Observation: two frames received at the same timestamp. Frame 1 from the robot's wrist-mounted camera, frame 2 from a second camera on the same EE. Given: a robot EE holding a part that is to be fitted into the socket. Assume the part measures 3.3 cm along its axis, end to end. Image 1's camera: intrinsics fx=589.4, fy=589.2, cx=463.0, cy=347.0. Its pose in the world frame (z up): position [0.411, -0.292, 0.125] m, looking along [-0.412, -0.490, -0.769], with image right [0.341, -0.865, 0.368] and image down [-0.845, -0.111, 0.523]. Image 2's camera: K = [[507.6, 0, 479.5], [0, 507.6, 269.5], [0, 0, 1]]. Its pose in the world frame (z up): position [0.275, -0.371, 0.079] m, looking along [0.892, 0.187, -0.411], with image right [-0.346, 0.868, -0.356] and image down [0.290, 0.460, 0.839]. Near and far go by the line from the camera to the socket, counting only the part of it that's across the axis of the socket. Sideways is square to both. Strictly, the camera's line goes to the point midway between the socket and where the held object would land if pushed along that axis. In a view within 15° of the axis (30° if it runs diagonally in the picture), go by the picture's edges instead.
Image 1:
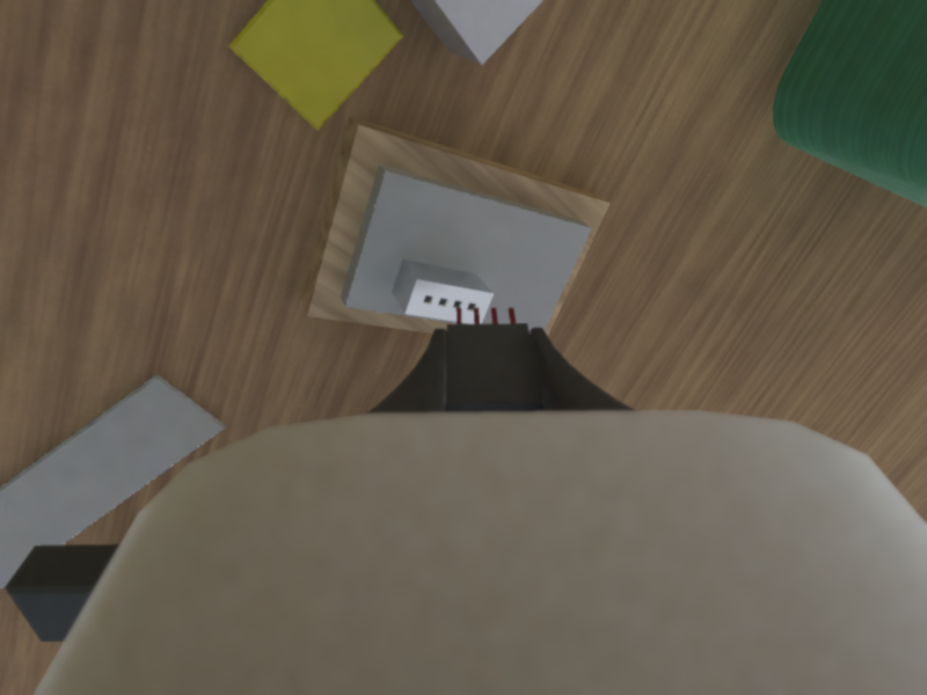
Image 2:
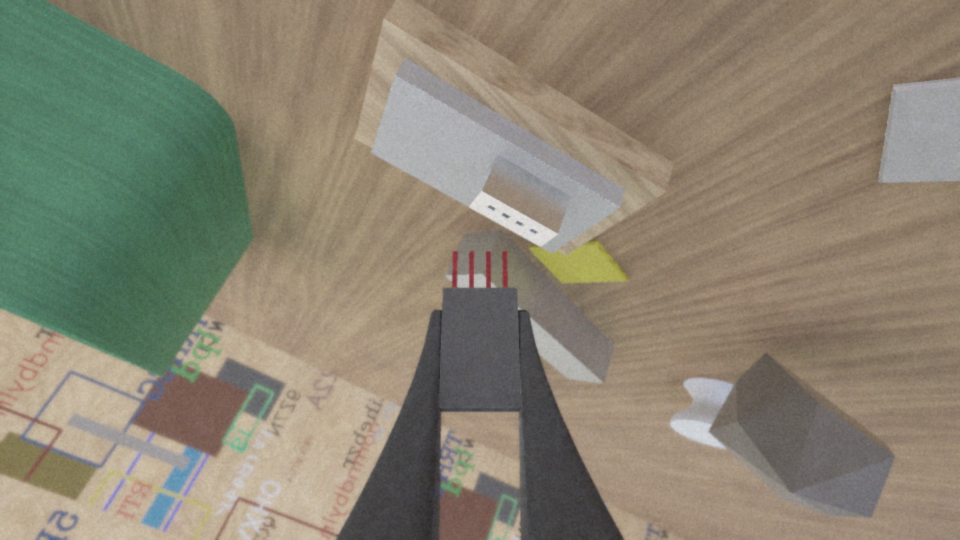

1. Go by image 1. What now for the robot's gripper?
Tilt the part's back end 17 degrees right and 13 degrees to the far side, pivoting on its leading end. Roll it 21 degrees clockwise, as seen from its back end. Move the part 4.8 mm left. Then slide it straight in.
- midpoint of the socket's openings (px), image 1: x=450, y=303
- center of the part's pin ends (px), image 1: x=484, y=309
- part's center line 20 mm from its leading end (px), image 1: x=489, y=366
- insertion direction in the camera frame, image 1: [-0.37, -0.52, 0.77]
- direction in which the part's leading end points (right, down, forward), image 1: [-0.01, -0.54, 0.84]
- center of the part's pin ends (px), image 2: x=479, y=251
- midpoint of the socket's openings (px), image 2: x=512, y=220
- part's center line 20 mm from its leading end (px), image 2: x=479, y=343
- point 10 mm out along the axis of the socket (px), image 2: x=496, y=258
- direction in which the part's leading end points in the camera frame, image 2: [0.00, -0.91, 0.42]
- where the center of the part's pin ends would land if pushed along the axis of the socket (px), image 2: x=493, y=219
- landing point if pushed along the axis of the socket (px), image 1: x=468, y=290
